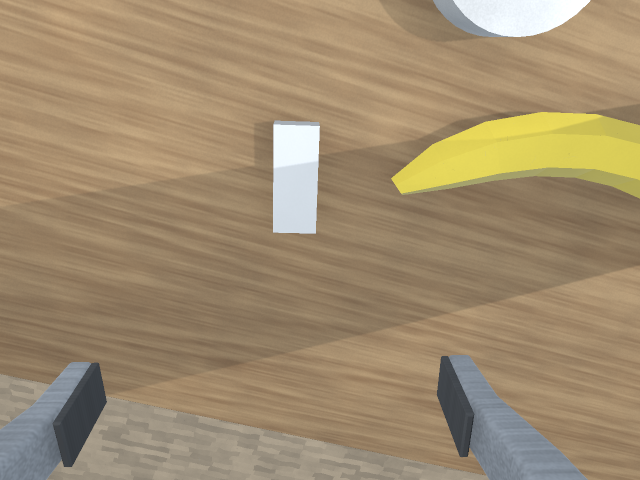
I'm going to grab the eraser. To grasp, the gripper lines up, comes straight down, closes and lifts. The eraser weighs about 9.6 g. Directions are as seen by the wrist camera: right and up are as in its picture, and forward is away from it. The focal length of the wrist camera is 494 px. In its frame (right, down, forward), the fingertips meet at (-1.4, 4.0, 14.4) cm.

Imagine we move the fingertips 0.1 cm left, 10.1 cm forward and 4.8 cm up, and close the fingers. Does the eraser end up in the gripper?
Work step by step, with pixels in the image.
Open fingertips: (191, 224) and (386, 222)
Their height above the table: 0.5 cm
Way in: clear.
The fingers overlap it by 0.7 cm from their tips.
Width at the pads: 2.1 cm
Once gripped, the pads press on it head-on.
Weight: about 9.6 g
Center of mass: (295, 178), 2.3 cm horizontally from the middle of where it's gripped
The pads can hold that.
Answer: Yes.
